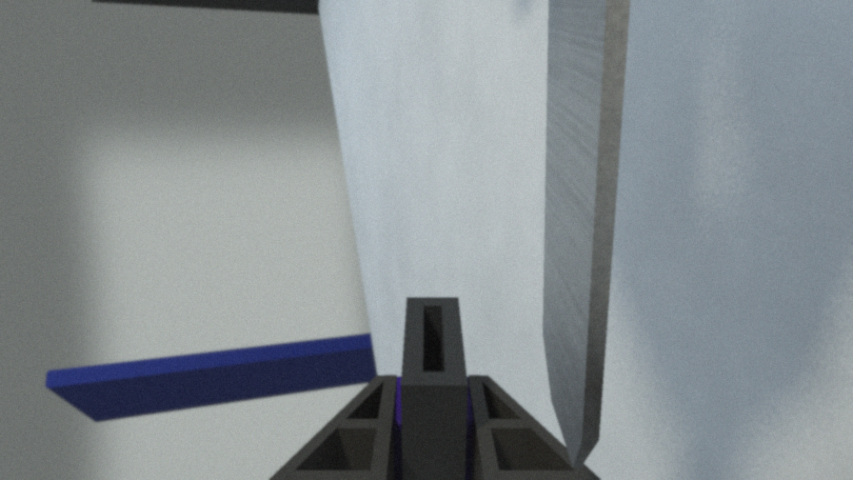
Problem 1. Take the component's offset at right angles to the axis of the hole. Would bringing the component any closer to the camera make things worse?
Yes
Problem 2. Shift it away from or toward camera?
Away
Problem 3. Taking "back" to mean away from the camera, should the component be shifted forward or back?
back
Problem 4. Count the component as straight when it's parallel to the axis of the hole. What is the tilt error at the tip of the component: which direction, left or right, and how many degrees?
Right, 4°
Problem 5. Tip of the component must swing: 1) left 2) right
1
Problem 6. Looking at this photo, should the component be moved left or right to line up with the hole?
It should be moved left.
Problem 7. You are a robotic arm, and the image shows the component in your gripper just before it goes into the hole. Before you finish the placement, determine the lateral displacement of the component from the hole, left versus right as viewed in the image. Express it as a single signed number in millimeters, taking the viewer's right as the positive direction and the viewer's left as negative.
+20.1 mm
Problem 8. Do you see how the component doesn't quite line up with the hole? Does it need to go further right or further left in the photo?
It needs to go further left.
